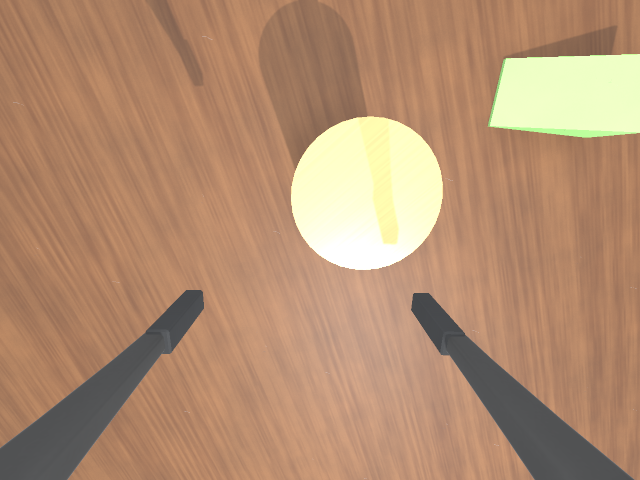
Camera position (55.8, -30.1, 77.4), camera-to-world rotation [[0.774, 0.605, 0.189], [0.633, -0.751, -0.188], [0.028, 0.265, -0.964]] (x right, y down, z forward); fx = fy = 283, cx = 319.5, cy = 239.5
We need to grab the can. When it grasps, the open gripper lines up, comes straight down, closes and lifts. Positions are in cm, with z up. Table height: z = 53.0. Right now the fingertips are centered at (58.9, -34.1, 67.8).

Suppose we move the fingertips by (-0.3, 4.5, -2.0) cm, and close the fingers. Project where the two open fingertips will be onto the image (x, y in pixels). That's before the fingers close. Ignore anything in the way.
(277, 193) and (465, 198)

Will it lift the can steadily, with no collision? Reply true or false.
false

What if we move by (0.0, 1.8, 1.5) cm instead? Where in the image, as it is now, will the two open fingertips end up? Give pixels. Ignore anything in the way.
(218, 280) and (467, 283)
